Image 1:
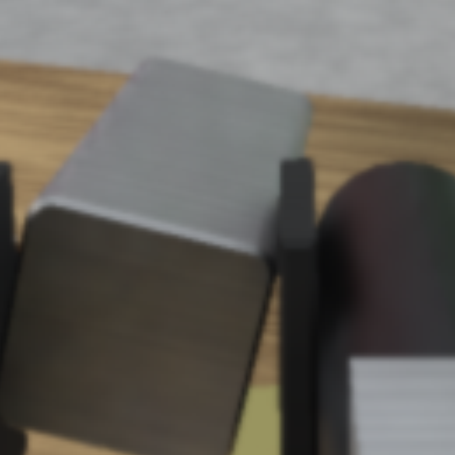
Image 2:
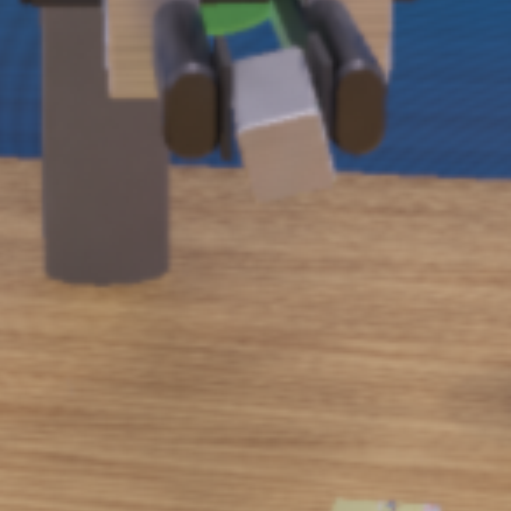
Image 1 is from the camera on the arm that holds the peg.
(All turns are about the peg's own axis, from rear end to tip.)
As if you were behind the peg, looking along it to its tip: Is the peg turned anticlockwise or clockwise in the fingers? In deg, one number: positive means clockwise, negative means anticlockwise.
14
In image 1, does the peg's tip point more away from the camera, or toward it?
away
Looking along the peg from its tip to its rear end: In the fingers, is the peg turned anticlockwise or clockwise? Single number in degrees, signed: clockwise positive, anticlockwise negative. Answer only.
-14
